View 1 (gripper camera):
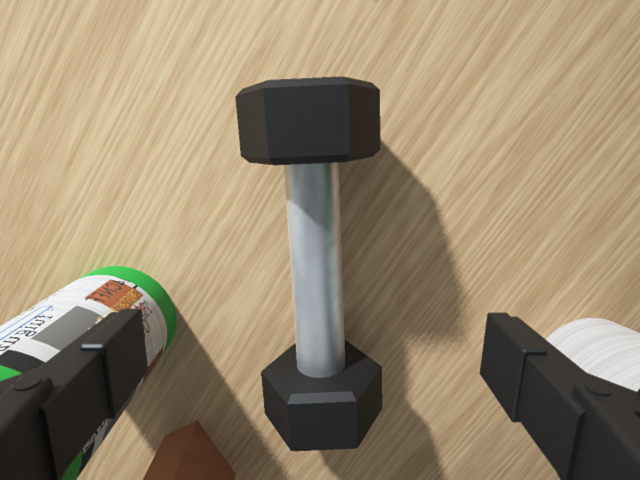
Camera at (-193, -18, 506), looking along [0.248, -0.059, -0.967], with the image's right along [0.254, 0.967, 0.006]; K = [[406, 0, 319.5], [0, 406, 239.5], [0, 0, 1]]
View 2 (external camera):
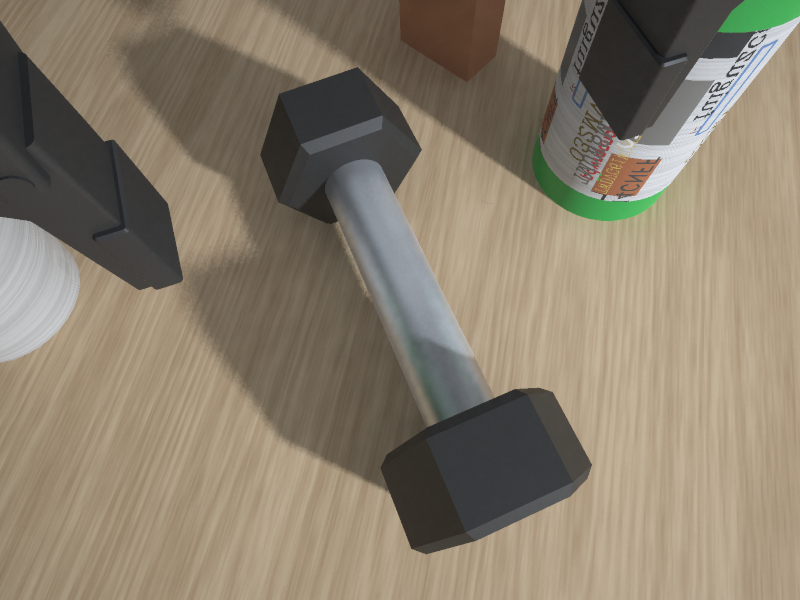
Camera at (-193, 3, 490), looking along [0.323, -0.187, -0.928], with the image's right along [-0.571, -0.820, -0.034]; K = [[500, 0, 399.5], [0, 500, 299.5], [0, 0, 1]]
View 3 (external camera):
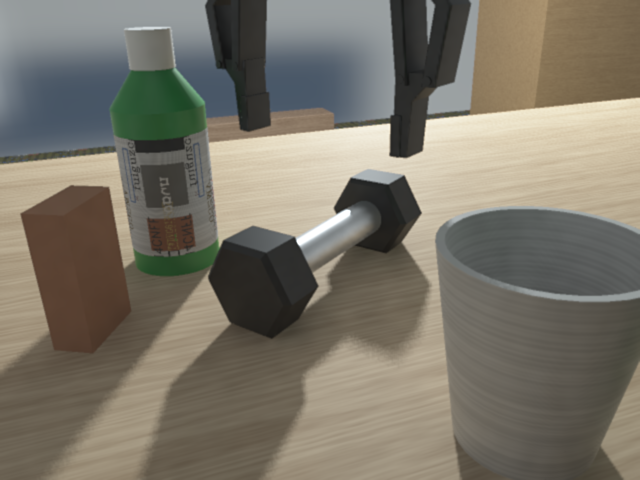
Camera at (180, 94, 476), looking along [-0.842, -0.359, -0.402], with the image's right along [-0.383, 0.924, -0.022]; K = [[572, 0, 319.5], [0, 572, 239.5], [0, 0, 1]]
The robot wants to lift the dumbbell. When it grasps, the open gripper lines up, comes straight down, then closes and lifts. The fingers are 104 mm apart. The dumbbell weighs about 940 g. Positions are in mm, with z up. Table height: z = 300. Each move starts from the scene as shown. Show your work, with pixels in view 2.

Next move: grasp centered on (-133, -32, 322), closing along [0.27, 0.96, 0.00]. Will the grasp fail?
Open fingertips: (259, 341) and (529, 251)
Their height above the table: 22 mm
Way in: clear.
The fingers overlap it by 16 mm from their tips.
Width at the pads: 24 mm
Once gripped, the pads press on it head-on.
Weight: about 940 g
Center of mass: (403, 288), 1 mm horizontally from the middle of where it's gripped
The pads can hold that.
Answer: No.

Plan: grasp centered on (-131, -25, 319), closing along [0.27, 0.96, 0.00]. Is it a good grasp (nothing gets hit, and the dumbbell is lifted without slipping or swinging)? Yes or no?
Open fingertips: (243, 350) and (510, 260)
Their height above the table: 19 mm
Way in: clear.
The fingers overlap it by 20 mm from their tips.
Width at the pads: 23 mm
Once gripped, the pads press on it head-on.
Weight: about 940 g
Center of mass: (403, 288), 1 mm horizontally from the middle of where it's gripped
The pads can hold that.
Answer: Yes

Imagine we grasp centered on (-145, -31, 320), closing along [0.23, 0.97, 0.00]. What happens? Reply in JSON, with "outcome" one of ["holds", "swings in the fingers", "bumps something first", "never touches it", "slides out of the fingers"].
Open fingertips: (276, 377) and (544, 273)
Their height above the table: 20 mm
Way in: clear.
The fingers overlap it by 18 mm from their tips.
Width at the pads: 23 mm
Once gripped, the pads press on it head-on.
Weight: about 940 g
Center of mass: (403, 288), 12 mm horizontally from the middle of where it's gripped
The pads can hold that.
Answer: {"outcome": "holds"}
